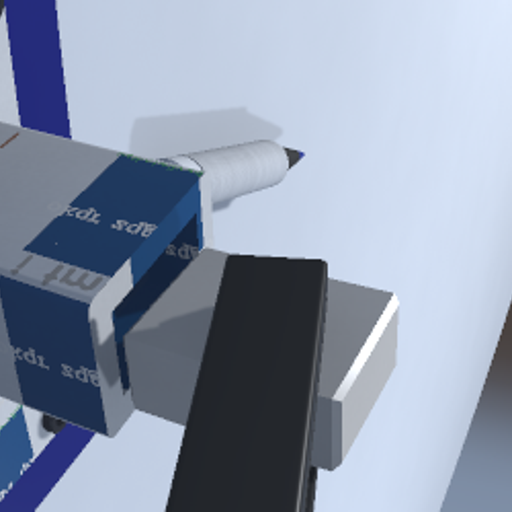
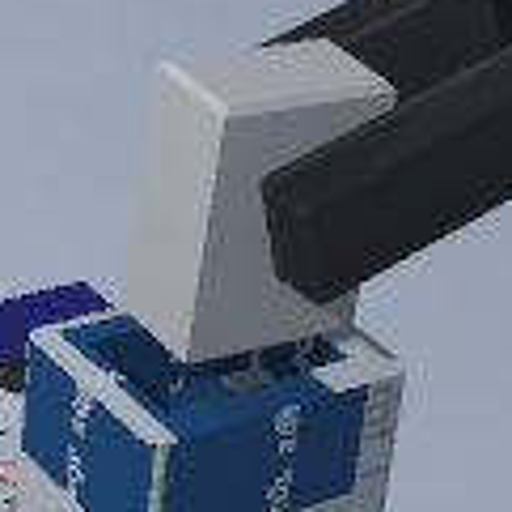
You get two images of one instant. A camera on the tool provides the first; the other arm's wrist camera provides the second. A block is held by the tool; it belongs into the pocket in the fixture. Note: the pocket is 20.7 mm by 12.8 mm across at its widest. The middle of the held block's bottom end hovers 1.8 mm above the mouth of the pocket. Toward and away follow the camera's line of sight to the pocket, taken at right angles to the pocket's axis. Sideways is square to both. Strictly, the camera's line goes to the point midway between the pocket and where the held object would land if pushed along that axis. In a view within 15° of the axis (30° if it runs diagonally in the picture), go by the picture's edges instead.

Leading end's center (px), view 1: [165, 324]
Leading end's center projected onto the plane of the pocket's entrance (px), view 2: [234, 339]
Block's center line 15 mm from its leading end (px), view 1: [283, 358]
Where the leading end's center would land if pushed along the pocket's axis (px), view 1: [151, 320]
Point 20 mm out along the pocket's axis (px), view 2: [243, 153]
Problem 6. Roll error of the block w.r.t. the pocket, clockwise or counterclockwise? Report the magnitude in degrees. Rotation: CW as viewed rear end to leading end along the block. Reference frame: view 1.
1° clockwise
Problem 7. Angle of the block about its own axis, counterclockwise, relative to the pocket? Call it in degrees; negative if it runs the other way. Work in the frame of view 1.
-1
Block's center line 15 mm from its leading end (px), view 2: [260, 176]
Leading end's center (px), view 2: [236, 322]
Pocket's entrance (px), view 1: [160, 302]
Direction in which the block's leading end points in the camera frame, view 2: [-0.16, 0.91, 0.39]
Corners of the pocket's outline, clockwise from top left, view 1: [196, 212], [202, 293], [123, 396], [111, 312]
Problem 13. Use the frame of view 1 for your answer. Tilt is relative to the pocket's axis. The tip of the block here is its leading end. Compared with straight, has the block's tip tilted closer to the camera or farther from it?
Farther from the camera.
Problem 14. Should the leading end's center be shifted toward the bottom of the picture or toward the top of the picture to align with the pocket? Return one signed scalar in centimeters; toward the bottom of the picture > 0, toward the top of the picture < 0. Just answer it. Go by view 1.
-0.2
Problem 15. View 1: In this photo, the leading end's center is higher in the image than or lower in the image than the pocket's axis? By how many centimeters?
0.2 cm lower
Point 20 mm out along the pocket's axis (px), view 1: [319, 345]
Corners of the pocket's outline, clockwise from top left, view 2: [85, 343], [268, 294], [350, 358], [164, 412]
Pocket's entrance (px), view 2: [219, 350]
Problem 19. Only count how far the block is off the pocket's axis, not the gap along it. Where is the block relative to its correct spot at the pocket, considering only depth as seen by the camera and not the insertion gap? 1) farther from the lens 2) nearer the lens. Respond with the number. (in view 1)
2
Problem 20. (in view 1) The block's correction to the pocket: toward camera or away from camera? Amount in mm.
Away from camera, 1 mm.
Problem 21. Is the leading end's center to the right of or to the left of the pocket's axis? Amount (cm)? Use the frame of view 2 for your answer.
0.1 cm right
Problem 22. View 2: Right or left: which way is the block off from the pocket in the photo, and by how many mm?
Right, 1 mm
